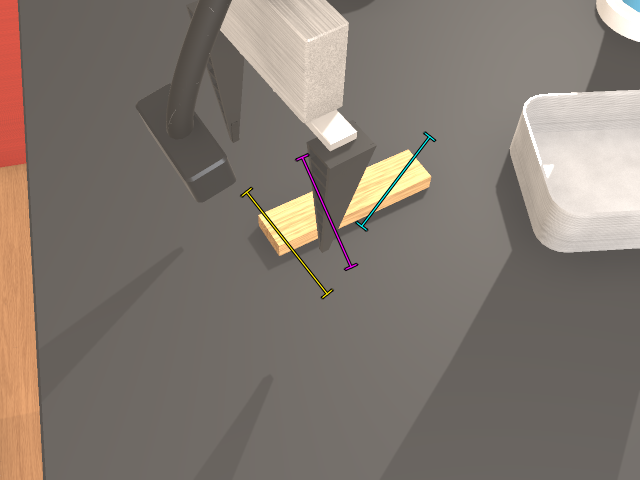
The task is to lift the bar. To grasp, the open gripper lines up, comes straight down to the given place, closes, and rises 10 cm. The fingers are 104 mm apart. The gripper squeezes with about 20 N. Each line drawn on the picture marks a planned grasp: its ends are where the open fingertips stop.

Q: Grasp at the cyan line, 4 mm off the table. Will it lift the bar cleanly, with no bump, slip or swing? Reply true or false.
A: false

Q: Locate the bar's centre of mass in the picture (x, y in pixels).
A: (346, 200)
